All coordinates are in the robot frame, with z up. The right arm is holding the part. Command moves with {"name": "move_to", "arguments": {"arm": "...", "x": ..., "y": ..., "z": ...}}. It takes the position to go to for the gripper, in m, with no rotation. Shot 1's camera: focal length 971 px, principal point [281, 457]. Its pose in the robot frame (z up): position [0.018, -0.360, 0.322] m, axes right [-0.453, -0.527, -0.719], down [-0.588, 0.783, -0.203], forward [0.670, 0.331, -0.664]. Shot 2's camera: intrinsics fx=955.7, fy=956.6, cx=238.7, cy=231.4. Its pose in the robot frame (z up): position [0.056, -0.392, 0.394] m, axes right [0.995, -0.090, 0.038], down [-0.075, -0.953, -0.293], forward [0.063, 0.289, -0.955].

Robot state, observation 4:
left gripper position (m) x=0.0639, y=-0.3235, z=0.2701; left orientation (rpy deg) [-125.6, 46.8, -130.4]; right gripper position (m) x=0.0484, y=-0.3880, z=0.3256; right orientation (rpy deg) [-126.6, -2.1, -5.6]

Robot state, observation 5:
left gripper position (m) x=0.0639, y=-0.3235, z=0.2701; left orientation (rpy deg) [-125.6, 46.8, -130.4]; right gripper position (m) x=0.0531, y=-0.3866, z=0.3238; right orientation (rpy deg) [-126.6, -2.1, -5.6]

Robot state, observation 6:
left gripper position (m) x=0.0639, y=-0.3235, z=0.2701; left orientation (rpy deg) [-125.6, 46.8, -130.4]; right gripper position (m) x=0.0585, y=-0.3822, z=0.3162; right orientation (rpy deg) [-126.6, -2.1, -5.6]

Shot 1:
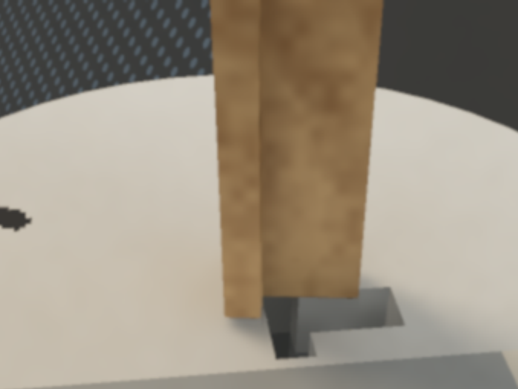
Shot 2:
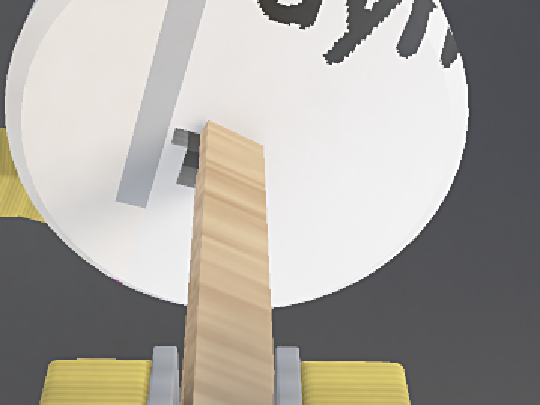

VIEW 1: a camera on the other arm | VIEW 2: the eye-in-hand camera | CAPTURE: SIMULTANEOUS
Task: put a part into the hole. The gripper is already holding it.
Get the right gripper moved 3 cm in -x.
{"name": "move_to", "arguments": {"arm": "right", "x": 0.0285, "y": -0.3822, "z": 0.3162}}
